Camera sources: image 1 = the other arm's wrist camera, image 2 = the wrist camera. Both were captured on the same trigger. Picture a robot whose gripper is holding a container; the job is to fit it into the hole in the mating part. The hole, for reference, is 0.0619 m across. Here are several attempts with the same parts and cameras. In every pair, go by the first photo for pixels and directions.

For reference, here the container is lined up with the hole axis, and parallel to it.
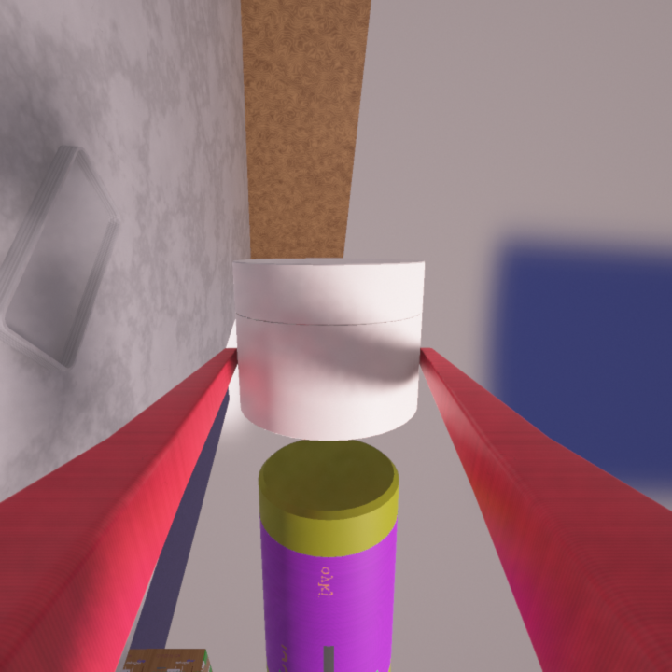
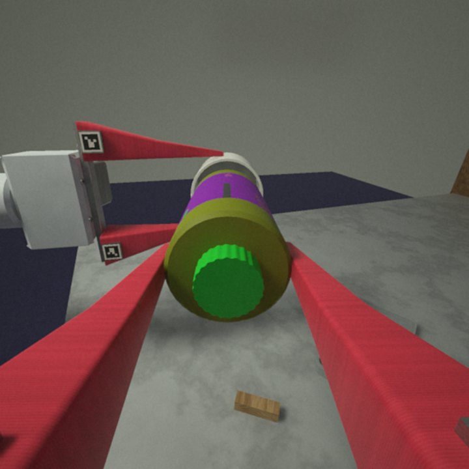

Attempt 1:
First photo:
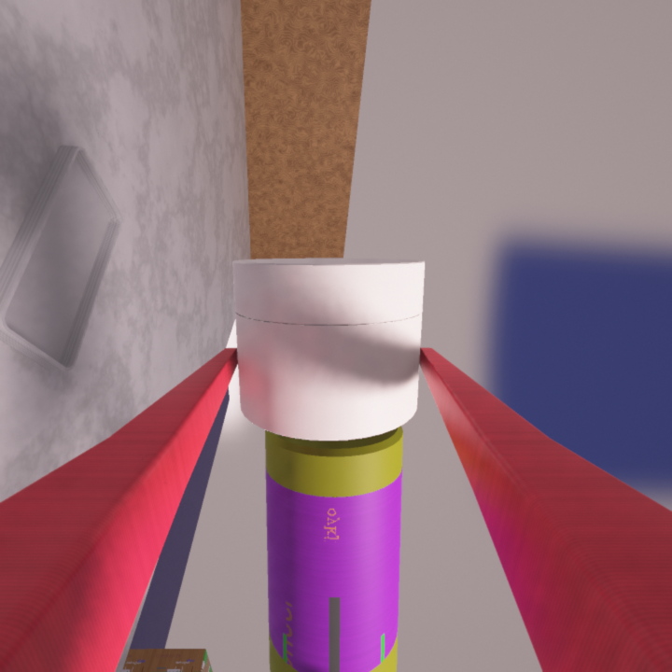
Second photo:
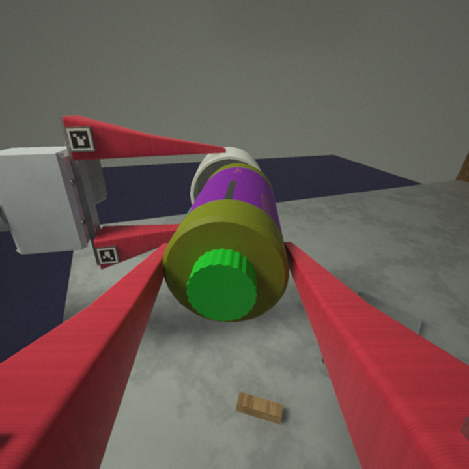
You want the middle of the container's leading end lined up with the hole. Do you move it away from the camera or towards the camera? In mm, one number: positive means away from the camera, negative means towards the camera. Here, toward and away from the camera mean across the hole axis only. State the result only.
-7
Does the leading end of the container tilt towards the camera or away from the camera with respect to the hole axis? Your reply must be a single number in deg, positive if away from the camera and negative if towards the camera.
+6
